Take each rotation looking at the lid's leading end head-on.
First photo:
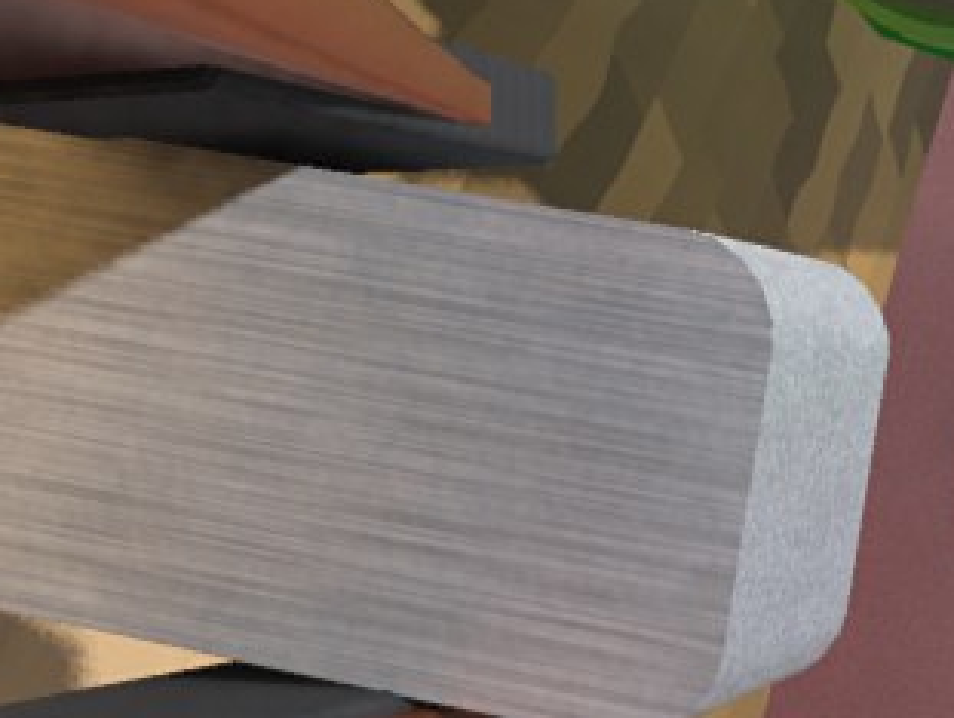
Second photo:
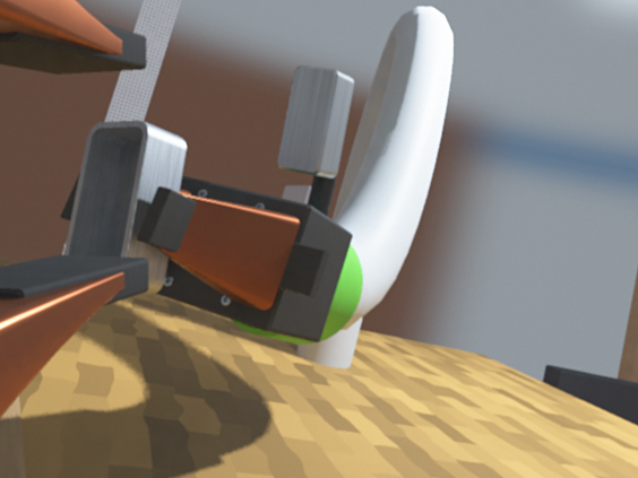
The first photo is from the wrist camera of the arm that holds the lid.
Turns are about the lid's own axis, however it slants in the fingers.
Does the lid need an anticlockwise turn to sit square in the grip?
No
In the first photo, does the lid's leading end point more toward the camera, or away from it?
Away
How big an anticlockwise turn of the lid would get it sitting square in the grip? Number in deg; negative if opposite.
-10
